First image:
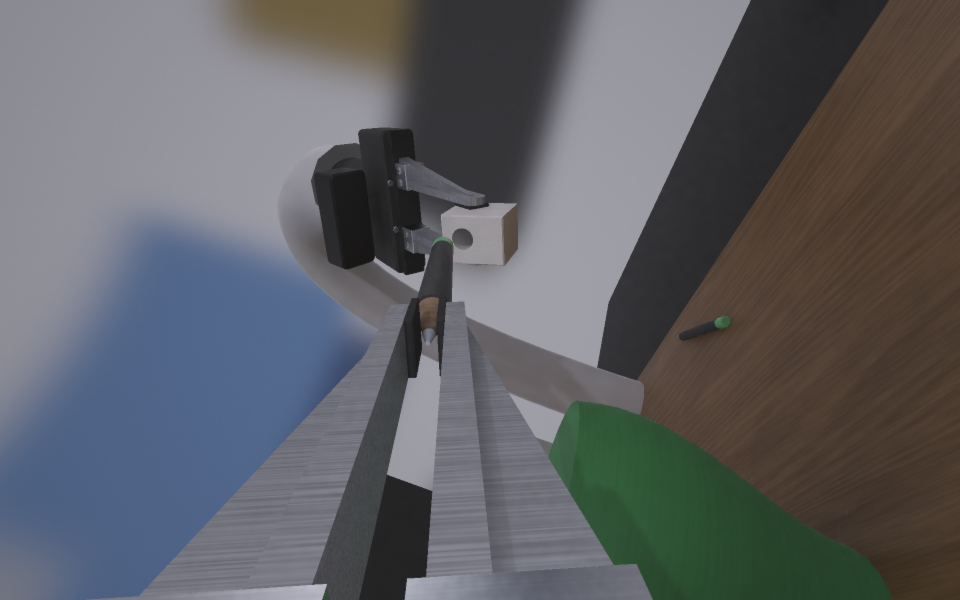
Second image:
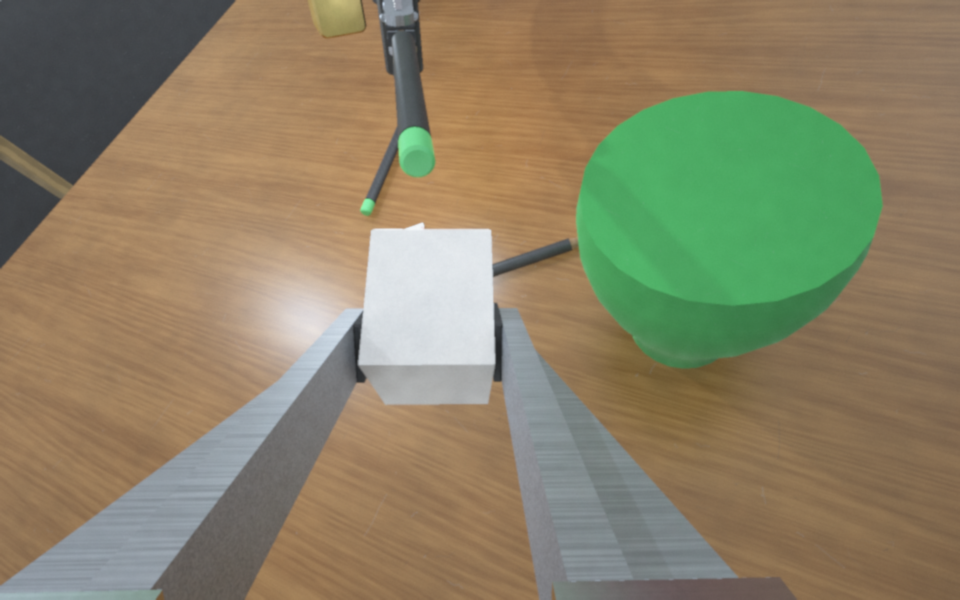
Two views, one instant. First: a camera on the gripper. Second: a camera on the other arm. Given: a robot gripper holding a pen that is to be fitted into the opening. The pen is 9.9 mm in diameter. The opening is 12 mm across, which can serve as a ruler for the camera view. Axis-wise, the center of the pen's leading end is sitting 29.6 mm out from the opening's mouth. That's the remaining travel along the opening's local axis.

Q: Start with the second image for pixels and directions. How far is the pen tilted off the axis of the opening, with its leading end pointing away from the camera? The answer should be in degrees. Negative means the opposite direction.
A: -21
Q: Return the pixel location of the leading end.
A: (417, 163)
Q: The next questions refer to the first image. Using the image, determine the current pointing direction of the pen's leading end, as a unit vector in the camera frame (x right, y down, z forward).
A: [-0.05, -0.27, 0.96]
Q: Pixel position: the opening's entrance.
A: (462, 239)
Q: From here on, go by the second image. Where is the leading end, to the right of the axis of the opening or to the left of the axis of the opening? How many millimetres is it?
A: 4.6 mm left
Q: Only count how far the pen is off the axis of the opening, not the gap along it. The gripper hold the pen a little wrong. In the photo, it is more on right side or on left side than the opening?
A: Left side
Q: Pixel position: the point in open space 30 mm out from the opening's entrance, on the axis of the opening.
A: (434, 160)
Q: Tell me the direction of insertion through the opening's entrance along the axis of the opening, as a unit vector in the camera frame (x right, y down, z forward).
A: [0.02, 0.91, -0.42]
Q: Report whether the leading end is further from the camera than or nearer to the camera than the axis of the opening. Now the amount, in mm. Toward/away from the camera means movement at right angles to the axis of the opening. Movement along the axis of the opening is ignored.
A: 1.4 mm further
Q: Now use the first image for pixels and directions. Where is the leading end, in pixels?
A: (443, 246)
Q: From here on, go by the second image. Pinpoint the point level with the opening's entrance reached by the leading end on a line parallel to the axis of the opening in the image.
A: (413, 256)
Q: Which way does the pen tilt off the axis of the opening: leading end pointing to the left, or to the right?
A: right
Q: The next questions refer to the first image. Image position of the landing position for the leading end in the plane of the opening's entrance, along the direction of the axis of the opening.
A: (463, 230)
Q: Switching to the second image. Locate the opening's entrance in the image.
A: (431, 254)
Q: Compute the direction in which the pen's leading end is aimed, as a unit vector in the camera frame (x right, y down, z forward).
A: [0.15, 0.69, -0.71]
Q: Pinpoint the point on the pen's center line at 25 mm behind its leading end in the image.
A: (413, 124)
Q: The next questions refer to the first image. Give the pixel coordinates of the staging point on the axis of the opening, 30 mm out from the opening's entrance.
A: (441, 256)
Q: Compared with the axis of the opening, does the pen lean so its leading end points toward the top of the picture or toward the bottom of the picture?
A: down
